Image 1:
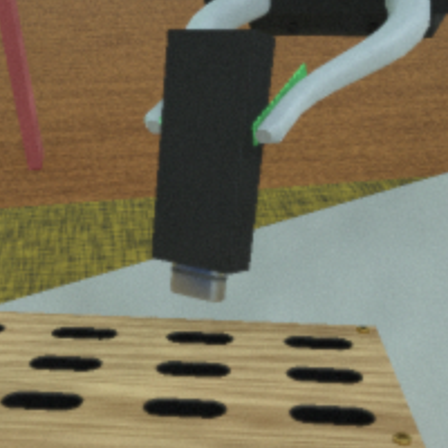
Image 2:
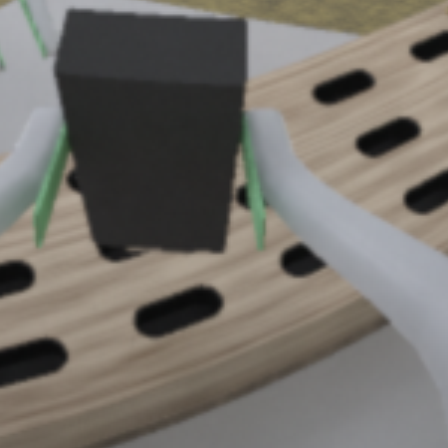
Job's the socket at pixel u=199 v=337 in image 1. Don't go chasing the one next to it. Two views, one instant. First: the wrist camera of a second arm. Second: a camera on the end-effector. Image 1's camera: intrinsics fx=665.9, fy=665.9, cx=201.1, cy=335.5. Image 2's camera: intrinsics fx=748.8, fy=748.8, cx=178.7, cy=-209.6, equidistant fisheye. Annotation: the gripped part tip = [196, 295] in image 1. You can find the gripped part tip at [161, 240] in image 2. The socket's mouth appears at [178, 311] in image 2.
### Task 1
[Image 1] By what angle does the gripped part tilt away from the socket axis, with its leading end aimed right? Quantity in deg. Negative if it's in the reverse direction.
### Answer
-5
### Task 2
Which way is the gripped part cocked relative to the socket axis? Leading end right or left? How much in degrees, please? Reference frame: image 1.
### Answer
left, 5°
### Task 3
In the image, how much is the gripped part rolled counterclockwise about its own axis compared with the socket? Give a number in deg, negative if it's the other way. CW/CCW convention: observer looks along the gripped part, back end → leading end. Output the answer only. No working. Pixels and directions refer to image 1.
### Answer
-29
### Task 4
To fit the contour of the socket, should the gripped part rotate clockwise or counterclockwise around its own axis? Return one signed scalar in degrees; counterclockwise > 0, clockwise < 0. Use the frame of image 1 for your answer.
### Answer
29
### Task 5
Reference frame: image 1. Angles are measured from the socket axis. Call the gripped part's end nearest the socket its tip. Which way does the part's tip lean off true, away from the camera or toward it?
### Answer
Toward
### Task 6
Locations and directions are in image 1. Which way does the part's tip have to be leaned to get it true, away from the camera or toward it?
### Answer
Away
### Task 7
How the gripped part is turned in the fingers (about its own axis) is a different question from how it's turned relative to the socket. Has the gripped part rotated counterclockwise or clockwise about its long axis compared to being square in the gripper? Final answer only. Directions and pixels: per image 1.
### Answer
clockwise
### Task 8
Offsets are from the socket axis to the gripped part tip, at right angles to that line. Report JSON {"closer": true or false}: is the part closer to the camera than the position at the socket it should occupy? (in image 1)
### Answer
{"closer": true}
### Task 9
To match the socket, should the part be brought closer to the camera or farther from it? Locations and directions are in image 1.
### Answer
Farther
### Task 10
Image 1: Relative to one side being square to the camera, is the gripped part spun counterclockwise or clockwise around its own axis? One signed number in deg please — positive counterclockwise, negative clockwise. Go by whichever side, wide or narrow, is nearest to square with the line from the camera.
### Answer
-33
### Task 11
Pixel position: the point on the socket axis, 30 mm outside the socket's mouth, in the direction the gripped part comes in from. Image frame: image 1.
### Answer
[200, 255]
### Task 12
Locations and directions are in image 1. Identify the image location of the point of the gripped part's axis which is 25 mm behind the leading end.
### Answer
[203, 218]
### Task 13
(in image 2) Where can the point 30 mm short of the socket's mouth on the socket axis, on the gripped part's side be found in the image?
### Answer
[180, 254]
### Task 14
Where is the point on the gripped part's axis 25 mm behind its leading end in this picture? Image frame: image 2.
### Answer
[159, 196]
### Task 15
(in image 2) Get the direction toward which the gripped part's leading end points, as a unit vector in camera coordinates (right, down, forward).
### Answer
[0.00, 0.84, 0.54]
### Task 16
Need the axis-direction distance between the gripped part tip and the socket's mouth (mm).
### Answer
19.7 mm
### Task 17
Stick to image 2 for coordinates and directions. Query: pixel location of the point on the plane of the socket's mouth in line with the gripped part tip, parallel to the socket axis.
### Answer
[161, 278]
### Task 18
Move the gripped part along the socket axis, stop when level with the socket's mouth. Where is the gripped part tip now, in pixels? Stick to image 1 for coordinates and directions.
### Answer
[196, 350]
